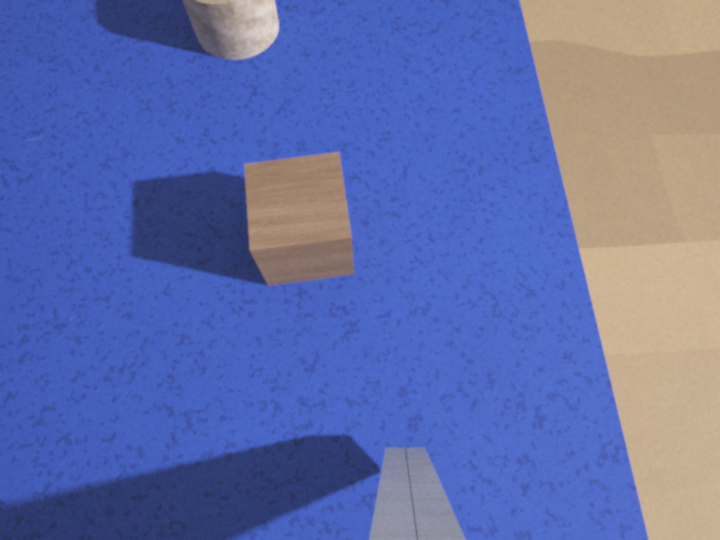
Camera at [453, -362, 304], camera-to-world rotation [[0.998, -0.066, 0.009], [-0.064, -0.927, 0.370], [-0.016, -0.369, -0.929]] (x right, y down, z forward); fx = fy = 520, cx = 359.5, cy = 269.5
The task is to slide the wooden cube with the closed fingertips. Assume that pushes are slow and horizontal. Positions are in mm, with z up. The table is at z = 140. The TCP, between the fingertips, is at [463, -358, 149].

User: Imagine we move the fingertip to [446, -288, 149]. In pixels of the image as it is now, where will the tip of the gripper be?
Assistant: [330, 236]

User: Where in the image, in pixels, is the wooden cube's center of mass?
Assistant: [302, 221]

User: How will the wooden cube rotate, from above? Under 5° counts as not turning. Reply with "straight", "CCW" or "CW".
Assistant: CCW
